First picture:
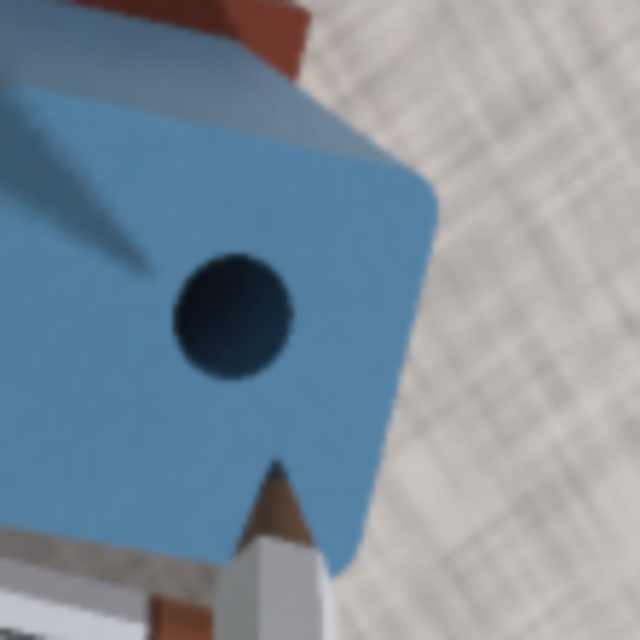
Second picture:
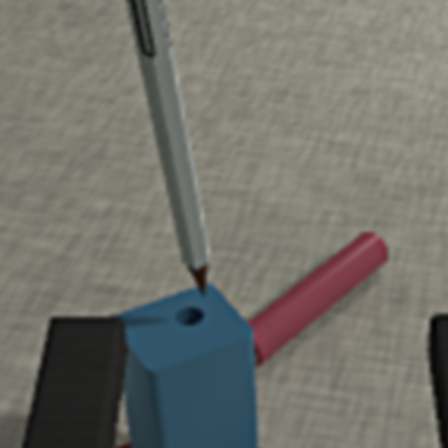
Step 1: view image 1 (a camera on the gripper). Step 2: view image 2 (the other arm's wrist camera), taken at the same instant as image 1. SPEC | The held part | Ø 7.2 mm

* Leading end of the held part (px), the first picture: (276, 464)
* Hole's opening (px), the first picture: (233, 317)
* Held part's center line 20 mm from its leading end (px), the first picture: (276, 624)
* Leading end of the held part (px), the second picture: (203, 294)
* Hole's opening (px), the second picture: (189, 316)
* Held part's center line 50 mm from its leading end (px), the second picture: (177, 162)
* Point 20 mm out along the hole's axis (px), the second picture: (183, 253)
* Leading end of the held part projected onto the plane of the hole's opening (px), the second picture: (206, 327)
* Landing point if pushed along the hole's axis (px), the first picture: (237, 422)
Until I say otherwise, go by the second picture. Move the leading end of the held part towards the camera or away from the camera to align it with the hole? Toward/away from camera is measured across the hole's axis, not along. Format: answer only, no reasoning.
Away
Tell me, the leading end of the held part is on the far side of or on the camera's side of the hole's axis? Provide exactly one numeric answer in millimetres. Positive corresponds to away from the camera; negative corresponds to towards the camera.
-5.0
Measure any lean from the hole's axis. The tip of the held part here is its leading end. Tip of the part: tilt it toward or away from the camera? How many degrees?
Toward, 17°
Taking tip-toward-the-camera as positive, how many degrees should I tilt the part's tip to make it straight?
17 degrees
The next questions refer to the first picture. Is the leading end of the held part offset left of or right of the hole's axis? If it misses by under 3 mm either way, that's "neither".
neither
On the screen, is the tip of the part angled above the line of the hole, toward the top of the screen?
Yes
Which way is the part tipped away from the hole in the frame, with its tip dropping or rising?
rising
